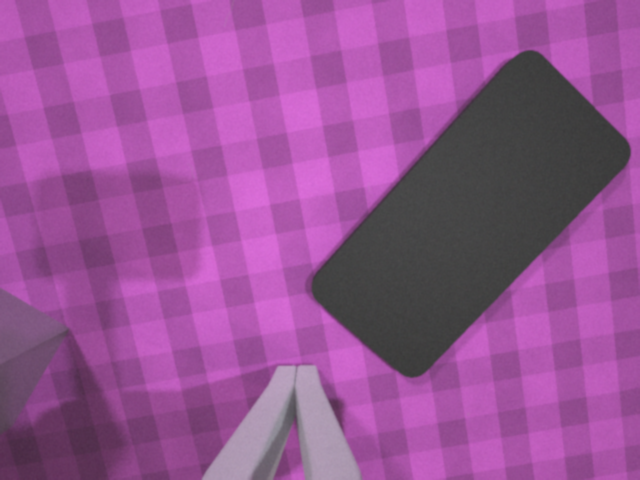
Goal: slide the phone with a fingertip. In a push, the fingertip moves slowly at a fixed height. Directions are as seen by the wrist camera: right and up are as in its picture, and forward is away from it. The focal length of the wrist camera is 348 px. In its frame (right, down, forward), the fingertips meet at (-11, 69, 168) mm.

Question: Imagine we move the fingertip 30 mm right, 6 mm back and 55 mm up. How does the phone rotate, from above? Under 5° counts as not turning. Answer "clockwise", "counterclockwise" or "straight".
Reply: clockwise

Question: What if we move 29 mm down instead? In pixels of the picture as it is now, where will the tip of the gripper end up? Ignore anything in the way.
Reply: (297, 443)

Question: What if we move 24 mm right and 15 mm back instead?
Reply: (348, 396)

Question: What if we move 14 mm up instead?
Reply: (297, 354)
